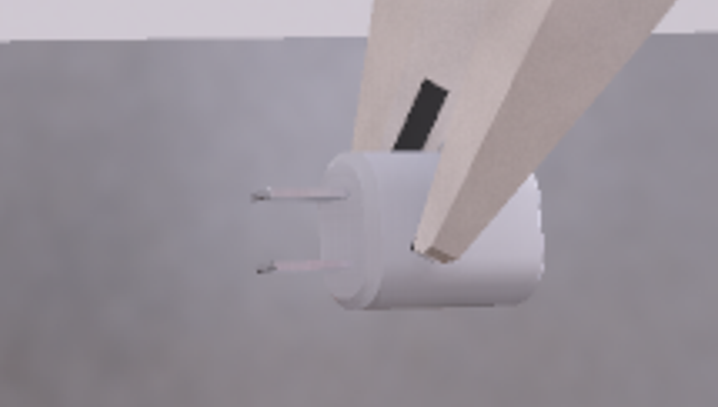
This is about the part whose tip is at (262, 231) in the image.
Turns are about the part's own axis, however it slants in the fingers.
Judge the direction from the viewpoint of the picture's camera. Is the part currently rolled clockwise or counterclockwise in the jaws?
Counterclockwise
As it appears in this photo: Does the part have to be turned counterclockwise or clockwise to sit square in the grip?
Clockwise
